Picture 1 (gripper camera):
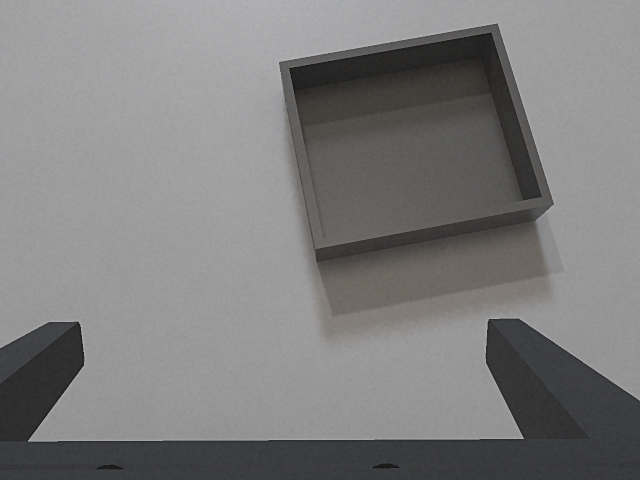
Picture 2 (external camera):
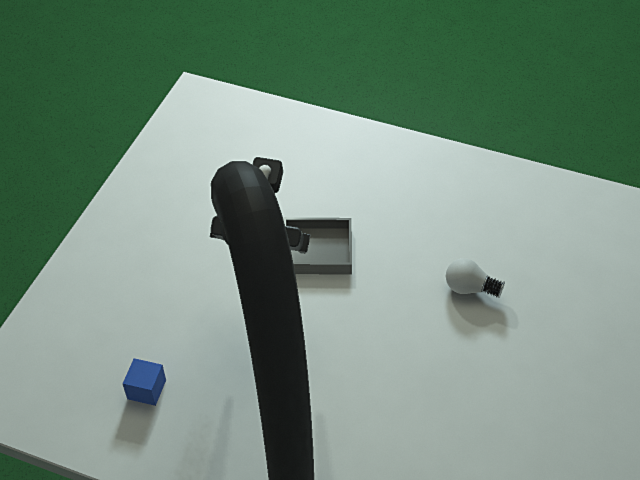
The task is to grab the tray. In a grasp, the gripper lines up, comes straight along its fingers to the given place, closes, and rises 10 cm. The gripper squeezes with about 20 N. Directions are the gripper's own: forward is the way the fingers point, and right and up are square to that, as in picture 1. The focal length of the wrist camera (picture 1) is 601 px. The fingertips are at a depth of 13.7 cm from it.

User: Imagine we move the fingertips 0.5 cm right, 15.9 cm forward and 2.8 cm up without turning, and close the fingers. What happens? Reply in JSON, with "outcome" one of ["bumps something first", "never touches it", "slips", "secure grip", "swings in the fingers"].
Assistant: {"outcome": "bumps something first"}

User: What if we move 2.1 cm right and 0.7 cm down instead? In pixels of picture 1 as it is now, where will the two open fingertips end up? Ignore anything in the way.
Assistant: (178, 368) and (578, 366)

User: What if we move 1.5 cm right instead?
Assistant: (150, 341) and (555, 339)

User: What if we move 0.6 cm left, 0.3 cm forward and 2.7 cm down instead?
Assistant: (75, 439) and (452, 437)

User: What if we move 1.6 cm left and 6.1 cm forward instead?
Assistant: (107, 265) and (389, 262)
